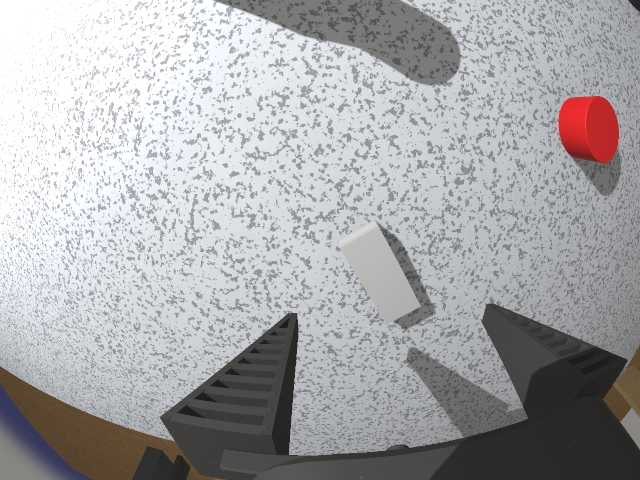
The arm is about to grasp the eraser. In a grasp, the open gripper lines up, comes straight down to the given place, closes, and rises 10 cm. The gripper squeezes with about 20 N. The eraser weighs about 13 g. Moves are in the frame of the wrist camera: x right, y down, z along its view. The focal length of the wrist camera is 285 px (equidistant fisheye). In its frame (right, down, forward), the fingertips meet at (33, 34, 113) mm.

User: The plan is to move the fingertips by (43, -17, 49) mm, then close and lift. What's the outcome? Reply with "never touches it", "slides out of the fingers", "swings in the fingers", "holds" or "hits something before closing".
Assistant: hits something before closing

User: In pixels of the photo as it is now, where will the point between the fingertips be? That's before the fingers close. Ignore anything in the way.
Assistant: (444, 267)

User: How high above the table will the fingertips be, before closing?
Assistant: 3 mm
